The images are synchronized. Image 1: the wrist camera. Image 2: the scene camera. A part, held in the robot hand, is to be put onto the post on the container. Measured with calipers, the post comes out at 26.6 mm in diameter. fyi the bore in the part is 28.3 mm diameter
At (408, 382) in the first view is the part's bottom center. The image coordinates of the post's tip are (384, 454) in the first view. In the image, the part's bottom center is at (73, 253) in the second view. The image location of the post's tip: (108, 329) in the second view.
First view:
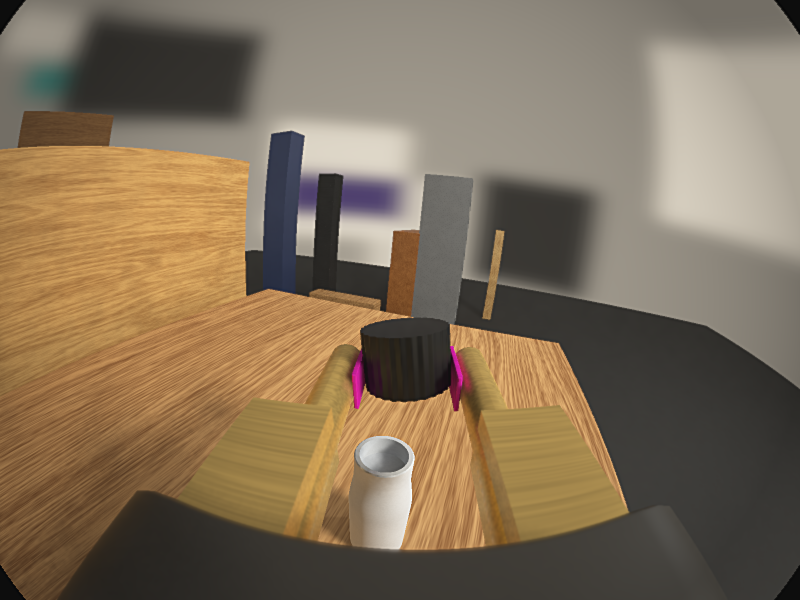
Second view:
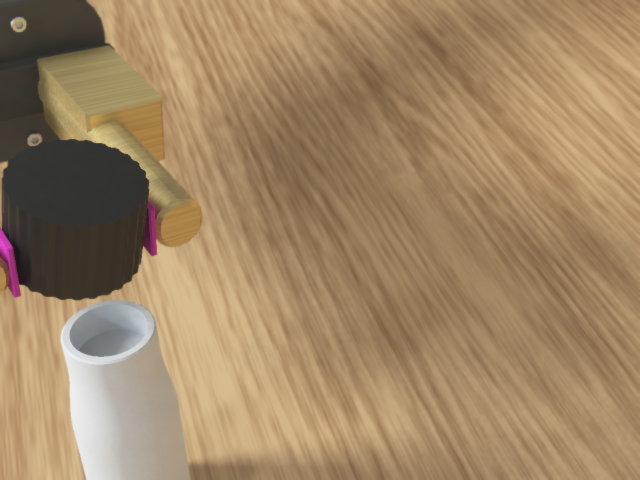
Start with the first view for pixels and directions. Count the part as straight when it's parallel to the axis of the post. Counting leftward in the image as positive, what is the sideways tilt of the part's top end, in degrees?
10°
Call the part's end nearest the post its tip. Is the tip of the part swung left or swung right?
It's swung right.
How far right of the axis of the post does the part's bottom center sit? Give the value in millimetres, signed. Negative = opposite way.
6.5
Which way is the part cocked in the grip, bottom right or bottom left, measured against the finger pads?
right
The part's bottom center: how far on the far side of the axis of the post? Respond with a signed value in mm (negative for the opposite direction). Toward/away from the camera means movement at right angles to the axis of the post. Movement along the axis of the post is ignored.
7.1
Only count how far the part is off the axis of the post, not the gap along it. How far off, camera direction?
7.1 mm too far from the camera.
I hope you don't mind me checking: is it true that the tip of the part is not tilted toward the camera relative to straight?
No
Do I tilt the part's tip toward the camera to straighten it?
No.
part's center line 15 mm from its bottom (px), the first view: (406, 347)
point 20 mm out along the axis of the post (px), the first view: (387, 420)
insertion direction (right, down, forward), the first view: [-0.09, 0.96, 0.27]
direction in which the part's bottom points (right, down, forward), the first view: [0.07, 0.99, 0.13]
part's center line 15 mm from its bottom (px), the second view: (75, 207)
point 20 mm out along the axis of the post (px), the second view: (97, 275)
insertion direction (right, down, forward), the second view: [0.02, 0.79, 0.61]
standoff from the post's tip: 34.9 mm
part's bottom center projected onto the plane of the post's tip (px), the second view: (95, 353)
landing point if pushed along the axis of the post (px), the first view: (400, 445)
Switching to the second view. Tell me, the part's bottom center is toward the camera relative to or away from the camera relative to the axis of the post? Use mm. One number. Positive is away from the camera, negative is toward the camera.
-8.4
